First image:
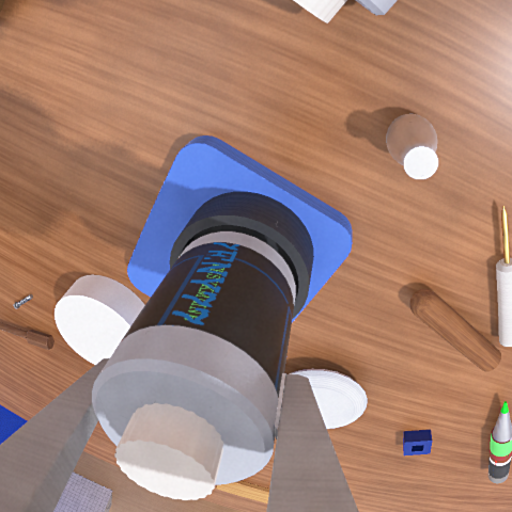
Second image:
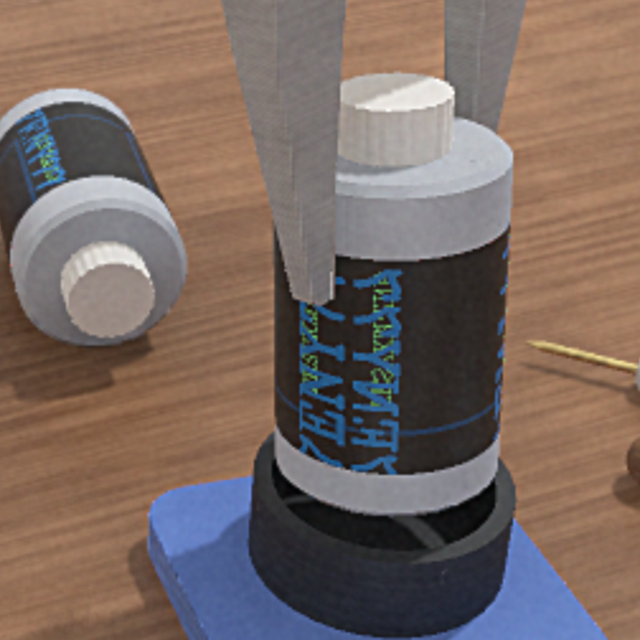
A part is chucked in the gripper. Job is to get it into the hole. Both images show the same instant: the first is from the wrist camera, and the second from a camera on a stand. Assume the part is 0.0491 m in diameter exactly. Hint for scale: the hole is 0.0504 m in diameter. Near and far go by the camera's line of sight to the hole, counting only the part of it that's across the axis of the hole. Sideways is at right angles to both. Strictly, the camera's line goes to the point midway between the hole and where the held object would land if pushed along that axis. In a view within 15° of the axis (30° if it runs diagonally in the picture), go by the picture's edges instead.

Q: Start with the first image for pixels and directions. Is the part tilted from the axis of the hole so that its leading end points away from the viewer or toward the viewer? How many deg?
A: 7° away

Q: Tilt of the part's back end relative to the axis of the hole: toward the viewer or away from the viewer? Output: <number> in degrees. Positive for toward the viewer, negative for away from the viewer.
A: 7

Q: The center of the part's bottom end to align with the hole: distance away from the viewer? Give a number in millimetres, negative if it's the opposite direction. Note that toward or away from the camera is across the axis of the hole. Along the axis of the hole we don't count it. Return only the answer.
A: 0.0

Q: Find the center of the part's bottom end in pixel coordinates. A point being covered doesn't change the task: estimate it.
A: (234, 286)

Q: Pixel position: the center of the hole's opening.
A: (237, 279)

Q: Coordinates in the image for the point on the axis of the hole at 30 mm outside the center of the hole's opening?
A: (217, 329)

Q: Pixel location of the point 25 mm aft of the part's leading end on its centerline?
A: (220, 322)

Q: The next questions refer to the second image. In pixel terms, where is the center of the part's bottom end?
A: (384, 462)

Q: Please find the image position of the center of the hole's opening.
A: (382, 479)

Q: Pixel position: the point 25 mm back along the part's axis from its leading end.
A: (387, 364)

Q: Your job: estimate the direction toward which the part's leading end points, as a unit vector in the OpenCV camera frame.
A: [0.08, 0.91, 0.40]

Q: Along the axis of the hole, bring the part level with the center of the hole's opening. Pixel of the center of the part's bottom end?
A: (383, 479)

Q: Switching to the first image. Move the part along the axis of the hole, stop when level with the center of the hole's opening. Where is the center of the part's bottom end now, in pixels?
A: (237, 279)
